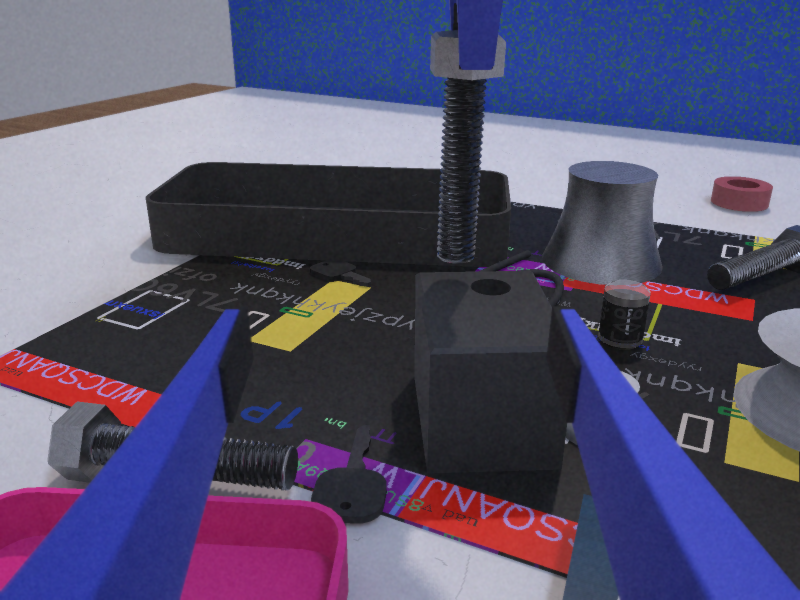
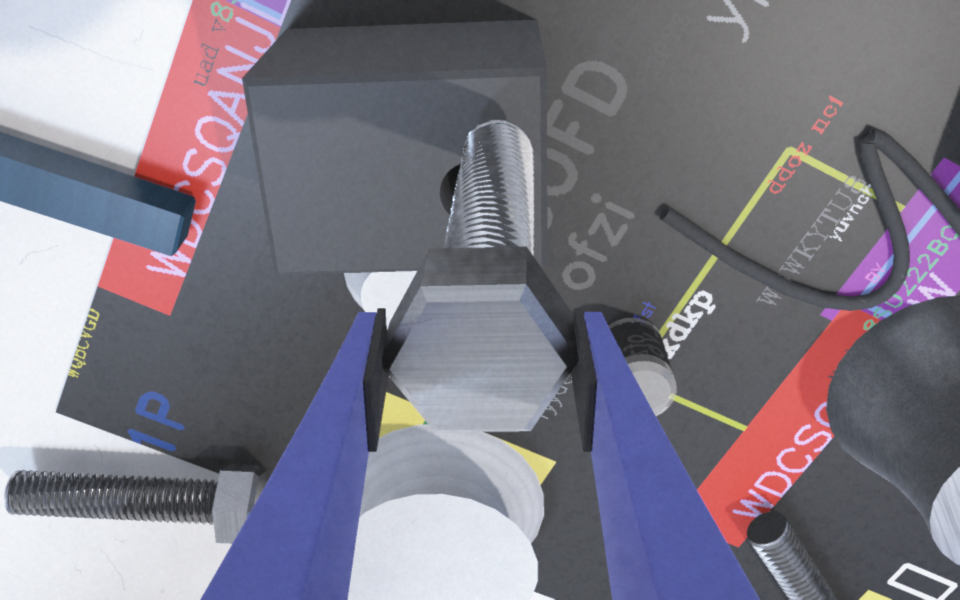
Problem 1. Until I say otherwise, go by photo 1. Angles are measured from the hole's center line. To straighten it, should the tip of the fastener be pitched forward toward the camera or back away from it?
The tip should be pitched forward toward the camera.
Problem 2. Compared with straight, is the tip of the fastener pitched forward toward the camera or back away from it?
The tip is pitched back away from the camera.
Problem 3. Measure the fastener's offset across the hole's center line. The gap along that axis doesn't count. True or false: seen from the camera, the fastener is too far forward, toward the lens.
False
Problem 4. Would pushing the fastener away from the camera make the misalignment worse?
Yes
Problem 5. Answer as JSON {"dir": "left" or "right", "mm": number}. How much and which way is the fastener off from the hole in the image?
{"dir": "left", "mm": 15.0}
